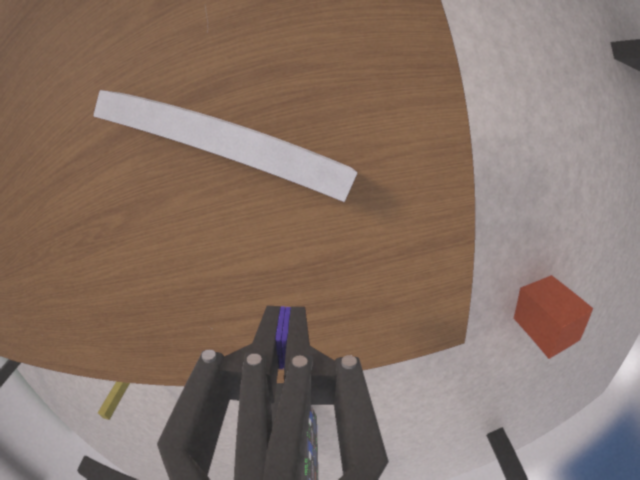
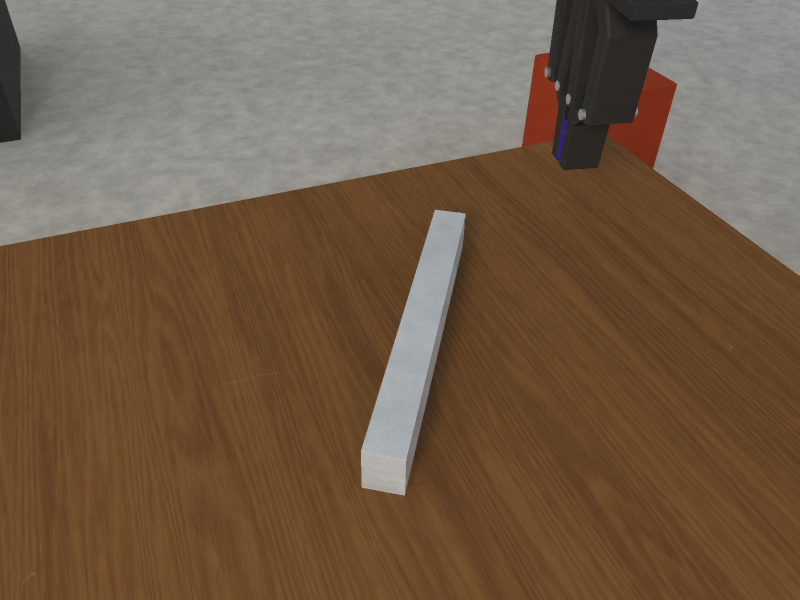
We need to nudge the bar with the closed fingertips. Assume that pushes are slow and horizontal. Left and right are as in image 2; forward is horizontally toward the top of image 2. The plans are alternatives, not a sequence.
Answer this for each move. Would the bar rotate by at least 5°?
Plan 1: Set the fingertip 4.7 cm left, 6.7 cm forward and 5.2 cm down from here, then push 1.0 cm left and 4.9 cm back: No.
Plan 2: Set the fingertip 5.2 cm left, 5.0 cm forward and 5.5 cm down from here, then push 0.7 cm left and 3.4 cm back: No.
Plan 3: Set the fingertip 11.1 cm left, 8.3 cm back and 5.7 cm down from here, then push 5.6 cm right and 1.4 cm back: Yes.
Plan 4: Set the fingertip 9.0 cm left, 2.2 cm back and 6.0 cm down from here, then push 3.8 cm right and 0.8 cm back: Yes.
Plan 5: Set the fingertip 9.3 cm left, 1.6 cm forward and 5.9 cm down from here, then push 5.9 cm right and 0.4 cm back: Yes.
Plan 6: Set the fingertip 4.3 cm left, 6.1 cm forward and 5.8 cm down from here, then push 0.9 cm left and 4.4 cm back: No.
